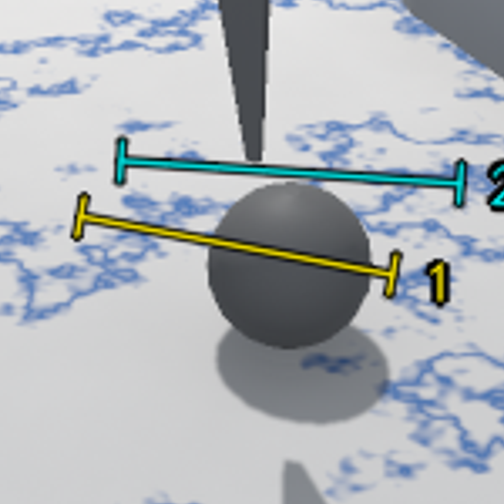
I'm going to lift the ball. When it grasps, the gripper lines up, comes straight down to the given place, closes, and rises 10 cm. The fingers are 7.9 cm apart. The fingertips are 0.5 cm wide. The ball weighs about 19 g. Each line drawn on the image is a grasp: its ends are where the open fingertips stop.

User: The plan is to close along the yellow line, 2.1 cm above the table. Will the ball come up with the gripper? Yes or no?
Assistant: Yes
